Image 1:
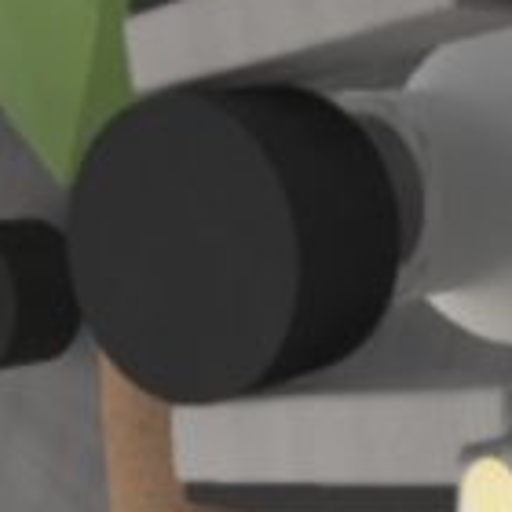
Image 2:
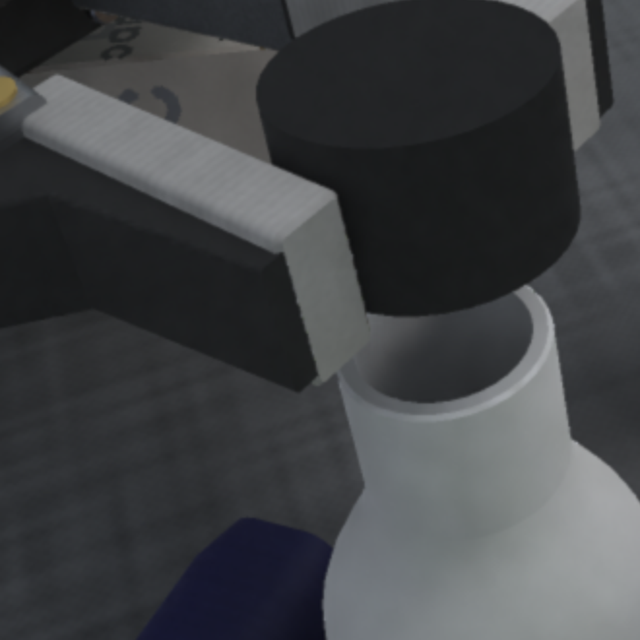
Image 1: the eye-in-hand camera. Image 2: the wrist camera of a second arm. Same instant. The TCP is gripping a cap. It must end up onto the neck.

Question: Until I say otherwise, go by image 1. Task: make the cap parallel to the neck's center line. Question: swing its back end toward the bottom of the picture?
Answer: No
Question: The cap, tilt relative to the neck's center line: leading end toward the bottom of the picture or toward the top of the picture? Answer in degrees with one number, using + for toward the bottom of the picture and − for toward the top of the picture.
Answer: -3
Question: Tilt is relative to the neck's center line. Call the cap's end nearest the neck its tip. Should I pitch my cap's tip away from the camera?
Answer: No.
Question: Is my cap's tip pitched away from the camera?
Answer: Yes.
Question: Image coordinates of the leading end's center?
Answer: (286,229)
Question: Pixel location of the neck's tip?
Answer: (355,200)
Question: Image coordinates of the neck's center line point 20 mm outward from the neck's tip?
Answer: (221,214)
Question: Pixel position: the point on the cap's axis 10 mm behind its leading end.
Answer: (218,243)
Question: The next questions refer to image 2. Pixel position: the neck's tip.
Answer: (443,337)
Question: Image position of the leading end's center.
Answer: (438,227)
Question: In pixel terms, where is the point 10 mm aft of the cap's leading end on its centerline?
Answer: (420,127)
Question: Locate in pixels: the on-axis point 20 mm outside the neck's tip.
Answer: (405,152)
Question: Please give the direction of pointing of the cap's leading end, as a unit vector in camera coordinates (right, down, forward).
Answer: [0.09, 0.87, 0.48]
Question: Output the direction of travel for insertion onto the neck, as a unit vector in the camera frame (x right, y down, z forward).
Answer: [0.10, 0.84, 0.53]
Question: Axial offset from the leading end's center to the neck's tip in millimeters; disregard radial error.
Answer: 11.1 mm
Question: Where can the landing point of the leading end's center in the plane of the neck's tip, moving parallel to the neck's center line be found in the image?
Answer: (457,325)
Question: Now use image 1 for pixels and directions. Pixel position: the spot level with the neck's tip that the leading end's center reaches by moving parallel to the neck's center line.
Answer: (356,220)
